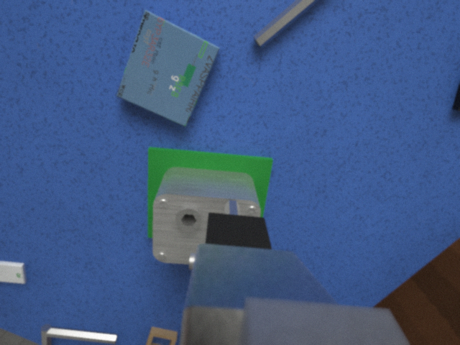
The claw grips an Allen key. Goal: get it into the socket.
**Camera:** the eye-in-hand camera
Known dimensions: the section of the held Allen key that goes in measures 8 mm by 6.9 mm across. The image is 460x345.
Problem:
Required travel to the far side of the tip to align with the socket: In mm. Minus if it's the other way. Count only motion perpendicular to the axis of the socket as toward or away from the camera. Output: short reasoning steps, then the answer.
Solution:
Tip at (231, 205), socket at (188, 220)
Gap along the axis ≈ 1.8 mm
Pushed straight in, it lands at (231, 204)
Its miss has a component of 17.6 px to the near side
Scale that way ≈ 1.58 px/mm
Offset = 17.6 / 1.58 = 11.1 mm
Answer: 11.1
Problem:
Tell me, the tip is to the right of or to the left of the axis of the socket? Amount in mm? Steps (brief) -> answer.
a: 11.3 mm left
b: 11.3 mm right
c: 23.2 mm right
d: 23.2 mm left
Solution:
Tip at (231, 205), socket at (188, 220)
Gap along the axis ≈ 1.8 mm
Pushed straight in, it lands at (231, 204)
Its miss has a component of 42.5 px right
Scale that way ≈ 1.83 px/mm
Offset = 42.5 / 1.83 = 23.2 mm
Answer: c
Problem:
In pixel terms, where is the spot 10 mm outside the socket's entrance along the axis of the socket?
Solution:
(187, 230)
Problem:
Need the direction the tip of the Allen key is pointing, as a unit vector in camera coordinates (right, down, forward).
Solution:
[-0.02, -0.39, 0.92]
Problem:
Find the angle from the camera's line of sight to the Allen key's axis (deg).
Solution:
29°
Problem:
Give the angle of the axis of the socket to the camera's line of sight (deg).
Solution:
33°
